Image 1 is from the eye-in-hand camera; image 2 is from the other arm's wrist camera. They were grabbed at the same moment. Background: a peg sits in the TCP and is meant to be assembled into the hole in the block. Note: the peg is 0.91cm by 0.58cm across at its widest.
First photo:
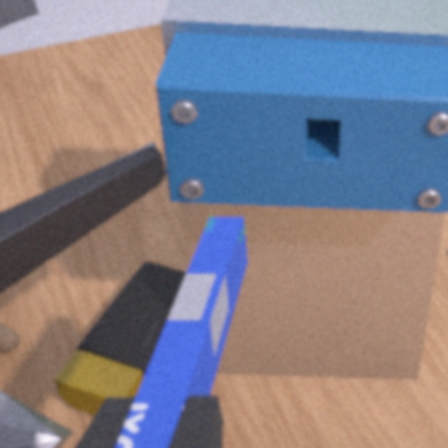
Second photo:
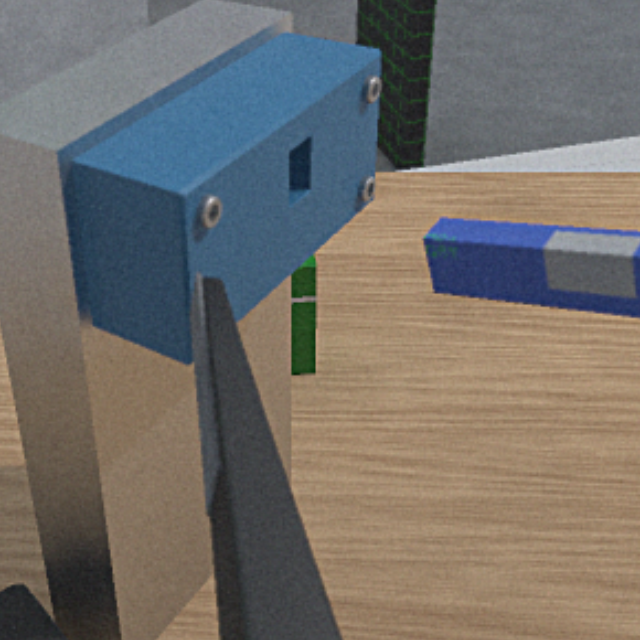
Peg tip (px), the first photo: (228, 240)
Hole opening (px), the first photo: (322, 140)
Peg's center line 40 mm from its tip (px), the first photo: (169, 412)
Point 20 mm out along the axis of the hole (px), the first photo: (318, 205)
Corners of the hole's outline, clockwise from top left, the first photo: (306, 119), (340, 120), (338, 160), (305, 158)
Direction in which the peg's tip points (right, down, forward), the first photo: [0.00, -0.39, 0.92]
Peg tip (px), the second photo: (437, 255)
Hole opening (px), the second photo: (300, 172)
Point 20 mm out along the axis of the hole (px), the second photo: (409, 201)
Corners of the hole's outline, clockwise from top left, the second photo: (289, 152), (311, 136), (310, 190), (289, 207)
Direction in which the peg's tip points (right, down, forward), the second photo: [-0.74, -0.09, 0.67]
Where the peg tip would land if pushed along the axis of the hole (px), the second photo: (252, 201)
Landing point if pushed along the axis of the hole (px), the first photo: (250, 130)
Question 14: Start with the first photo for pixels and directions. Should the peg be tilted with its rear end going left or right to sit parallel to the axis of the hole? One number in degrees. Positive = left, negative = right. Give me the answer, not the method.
-3
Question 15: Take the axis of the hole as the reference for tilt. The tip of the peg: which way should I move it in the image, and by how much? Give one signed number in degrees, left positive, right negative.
3°
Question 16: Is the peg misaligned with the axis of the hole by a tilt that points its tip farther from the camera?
Yes
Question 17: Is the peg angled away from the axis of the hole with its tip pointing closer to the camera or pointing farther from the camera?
Farther
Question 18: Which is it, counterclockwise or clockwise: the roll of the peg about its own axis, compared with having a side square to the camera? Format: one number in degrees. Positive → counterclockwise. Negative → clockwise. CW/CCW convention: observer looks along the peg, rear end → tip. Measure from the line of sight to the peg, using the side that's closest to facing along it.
21
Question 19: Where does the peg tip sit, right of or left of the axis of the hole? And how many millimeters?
Left, 14.9 mm
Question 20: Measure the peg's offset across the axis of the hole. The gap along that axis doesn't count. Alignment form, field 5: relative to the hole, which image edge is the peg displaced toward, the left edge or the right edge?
Left edge
